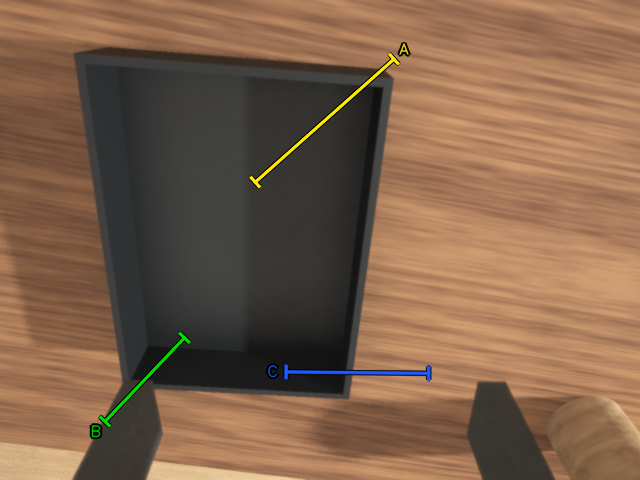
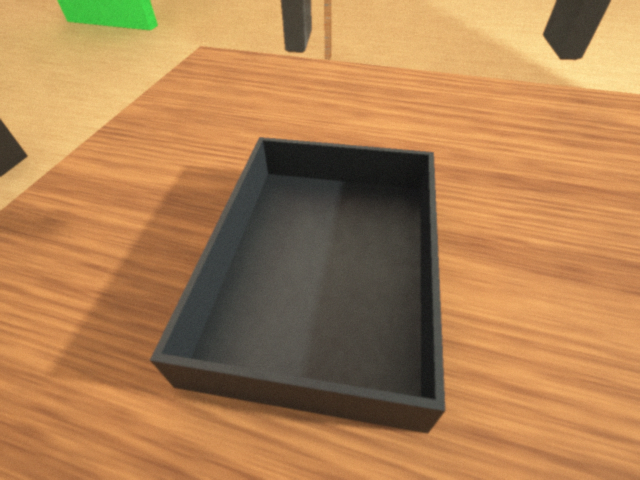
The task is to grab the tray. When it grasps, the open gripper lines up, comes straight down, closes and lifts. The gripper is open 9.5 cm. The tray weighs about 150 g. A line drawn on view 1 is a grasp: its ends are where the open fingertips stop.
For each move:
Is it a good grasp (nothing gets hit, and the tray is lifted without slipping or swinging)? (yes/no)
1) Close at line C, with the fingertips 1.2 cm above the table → no
